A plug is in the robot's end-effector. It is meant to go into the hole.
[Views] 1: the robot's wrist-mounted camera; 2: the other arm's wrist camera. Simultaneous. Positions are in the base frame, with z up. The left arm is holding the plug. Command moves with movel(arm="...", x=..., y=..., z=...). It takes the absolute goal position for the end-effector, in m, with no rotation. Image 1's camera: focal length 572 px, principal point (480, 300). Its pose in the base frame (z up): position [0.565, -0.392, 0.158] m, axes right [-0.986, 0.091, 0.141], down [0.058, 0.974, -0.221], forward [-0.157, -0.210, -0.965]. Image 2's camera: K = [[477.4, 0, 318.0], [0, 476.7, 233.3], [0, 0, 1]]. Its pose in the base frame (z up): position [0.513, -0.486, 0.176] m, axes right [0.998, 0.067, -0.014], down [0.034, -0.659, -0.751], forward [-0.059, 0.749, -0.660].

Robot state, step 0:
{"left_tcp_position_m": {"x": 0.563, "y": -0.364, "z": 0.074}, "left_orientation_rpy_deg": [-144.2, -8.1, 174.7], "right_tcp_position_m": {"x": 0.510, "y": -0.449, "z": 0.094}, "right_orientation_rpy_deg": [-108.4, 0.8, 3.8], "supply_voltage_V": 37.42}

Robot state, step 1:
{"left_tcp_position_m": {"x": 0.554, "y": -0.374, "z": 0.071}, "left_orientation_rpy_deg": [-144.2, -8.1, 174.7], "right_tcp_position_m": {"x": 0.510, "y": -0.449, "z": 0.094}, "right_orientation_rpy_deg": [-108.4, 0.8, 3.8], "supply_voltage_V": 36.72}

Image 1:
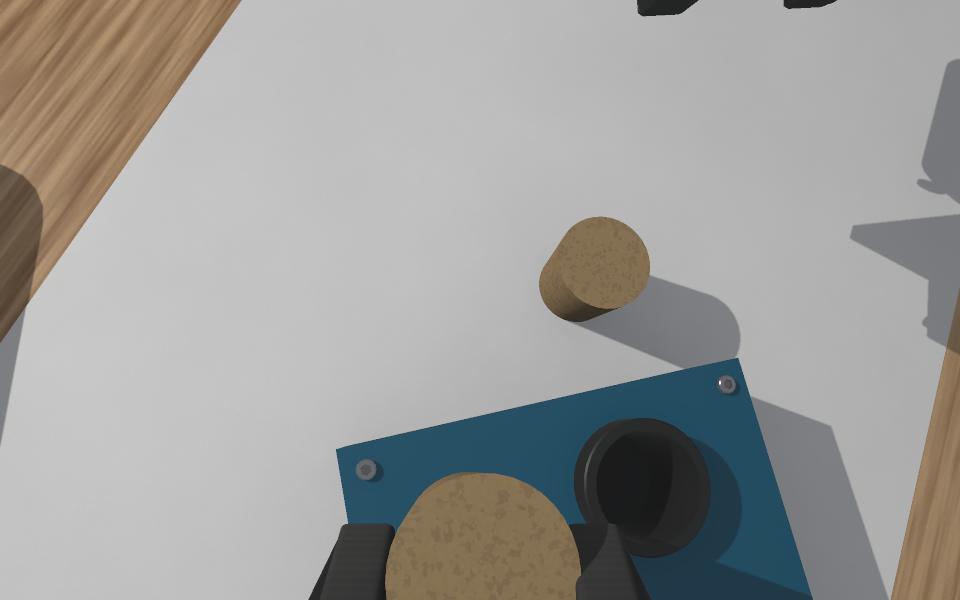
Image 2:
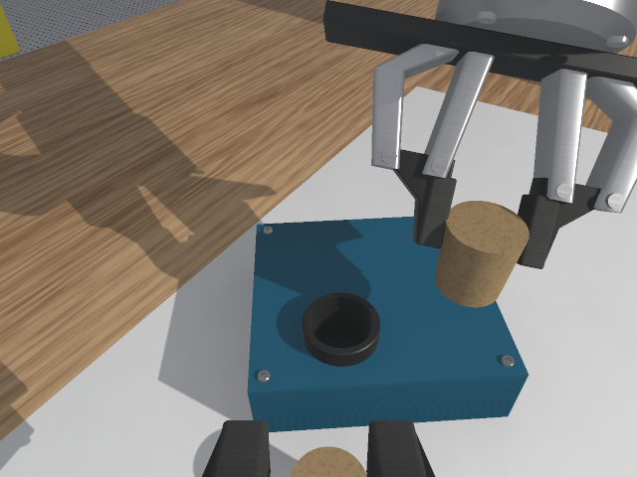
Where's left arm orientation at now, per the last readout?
[-144.2, -8.1, 174.7]
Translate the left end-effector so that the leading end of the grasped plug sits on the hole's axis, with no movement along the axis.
movel(arm="left", x=0.512, y=-0.376, z=0.071)
